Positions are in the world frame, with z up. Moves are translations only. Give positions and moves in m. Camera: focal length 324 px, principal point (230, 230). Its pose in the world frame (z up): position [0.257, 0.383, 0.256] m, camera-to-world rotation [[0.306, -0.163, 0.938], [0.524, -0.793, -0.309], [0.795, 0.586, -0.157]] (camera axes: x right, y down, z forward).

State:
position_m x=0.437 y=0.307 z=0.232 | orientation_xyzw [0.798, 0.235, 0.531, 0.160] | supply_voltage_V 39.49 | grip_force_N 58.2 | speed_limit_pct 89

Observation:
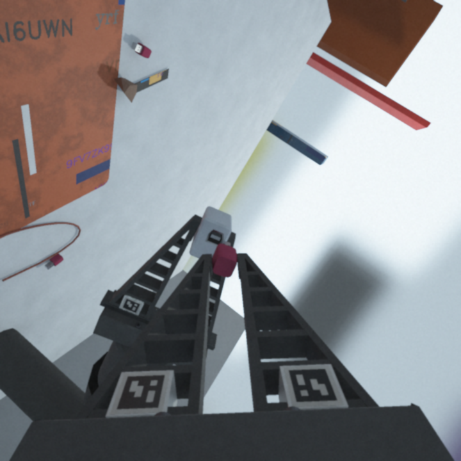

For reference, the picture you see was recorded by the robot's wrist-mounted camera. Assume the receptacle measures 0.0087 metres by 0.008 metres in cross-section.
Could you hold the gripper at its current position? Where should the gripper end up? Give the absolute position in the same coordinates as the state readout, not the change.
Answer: x=0.437 y=0.307 z=0.232
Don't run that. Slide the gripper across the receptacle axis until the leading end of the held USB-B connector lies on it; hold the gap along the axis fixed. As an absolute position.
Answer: x=0.434 y=0.308 z=0.225
